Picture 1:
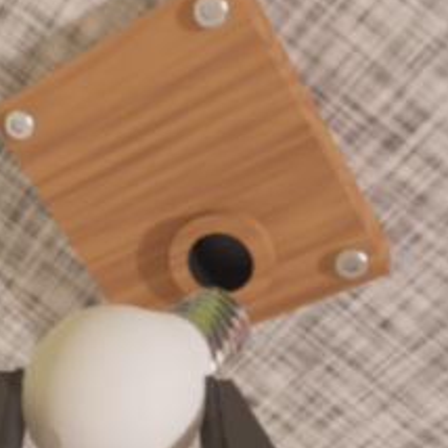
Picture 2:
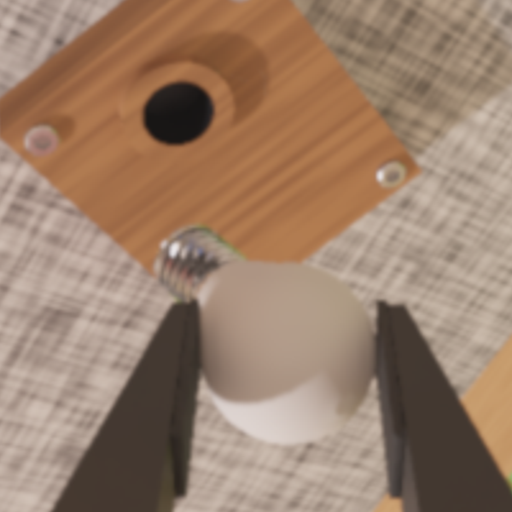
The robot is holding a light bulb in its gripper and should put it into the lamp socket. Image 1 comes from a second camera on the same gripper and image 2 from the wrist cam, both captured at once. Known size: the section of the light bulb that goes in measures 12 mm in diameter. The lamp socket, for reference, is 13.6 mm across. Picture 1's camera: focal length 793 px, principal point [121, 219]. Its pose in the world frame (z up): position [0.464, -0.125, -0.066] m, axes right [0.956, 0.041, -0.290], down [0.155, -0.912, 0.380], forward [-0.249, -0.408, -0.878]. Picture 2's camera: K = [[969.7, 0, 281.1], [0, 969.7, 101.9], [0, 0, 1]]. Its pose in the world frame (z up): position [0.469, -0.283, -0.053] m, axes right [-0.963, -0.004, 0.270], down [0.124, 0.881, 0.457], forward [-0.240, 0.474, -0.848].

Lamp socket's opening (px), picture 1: [220, 263]
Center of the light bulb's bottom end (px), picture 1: [219, 321]
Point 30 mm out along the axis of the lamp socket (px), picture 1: [187, 341]
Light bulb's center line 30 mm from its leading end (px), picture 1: [96, 407]
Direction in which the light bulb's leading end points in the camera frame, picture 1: [0.63, -0.28, 0.73]
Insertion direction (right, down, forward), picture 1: [0.29, -0.38, 0.88]
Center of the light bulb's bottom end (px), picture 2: [184, 255]
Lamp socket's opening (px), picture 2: [178, 114]
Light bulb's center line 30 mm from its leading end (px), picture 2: [304, 366]
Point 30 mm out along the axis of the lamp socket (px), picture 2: [213, 203]
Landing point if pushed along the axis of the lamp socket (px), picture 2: [151, 149]
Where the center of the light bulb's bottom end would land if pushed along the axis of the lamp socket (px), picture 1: [250, 237]

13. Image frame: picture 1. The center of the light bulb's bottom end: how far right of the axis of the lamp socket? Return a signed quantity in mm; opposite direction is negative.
3.7

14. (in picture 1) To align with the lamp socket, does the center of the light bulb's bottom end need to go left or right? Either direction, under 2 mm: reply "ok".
Left

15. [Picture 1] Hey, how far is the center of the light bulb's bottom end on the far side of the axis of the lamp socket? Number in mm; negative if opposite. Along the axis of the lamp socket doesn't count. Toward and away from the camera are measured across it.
-7.8

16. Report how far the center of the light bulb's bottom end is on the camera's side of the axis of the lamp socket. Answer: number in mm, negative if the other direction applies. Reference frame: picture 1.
7.8

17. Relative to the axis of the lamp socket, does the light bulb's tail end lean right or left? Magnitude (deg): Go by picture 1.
Left, 22°

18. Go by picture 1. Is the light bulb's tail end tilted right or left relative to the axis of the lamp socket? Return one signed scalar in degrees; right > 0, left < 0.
-22

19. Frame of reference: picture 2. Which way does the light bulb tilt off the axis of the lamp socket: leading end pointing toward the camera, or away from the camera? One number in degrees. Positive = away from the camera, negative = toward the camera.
-6

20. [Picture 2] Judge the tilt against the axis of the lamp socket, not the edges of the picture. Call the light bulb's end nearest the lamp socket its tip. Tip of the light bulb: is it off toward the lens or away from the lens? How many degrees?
Toward the lens, 6°

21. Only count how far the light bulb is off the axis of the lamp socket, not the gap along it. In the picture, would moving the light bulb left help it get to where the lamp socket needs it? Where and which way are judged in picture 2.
No

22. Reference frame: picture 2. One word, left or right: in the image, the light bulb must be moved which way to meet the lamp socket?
right
